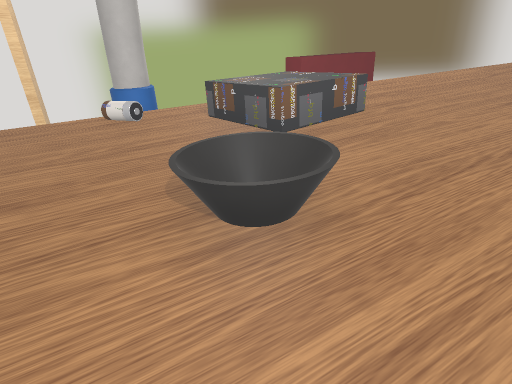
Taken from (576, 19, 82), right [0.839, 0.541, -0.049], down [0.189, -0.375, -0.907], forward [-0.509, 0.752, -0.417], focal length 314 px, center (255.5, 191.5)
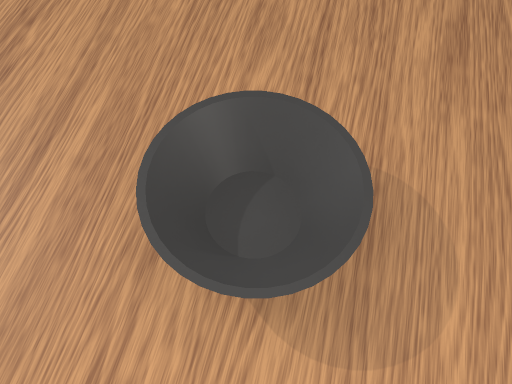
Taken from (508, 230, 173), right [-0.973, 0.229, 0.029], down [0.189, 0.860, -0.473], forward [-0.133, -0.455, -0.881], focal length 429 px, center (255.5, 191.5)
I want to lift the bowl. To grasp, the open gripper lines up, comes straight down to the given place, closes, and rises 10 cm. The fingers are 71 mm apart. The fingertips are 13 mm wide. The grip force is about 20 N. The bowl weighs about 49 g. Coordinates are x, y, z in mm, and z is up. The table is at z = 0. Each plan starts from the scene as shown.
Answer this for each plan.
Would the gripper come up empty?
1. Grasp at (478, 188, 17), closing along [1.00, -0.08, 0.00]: Yes.
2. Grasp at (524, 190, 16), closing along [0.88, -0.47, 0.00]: Yes.
